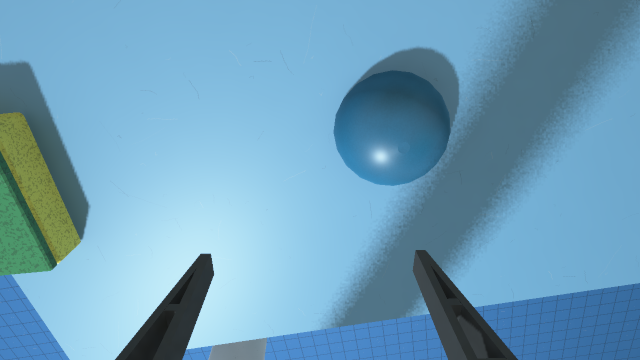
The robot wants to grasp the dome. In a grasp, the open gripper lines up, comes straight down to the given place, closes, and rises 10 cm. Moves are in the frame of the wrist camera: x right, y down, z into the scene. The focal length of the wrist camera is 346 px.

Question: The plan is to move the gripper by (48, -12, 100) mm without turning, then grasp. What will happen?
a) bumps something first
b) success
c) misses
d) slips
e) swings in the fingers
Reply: c

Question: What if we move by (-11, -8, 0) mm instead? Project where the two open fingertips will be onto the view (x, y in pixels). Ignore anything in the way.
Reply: (177, 238) and (378, 235)

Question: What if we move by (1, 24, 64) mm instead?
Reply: (255, 281) and (380, 279)

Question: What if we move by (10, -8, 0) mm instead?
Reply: (244, 238) and (445, 235)
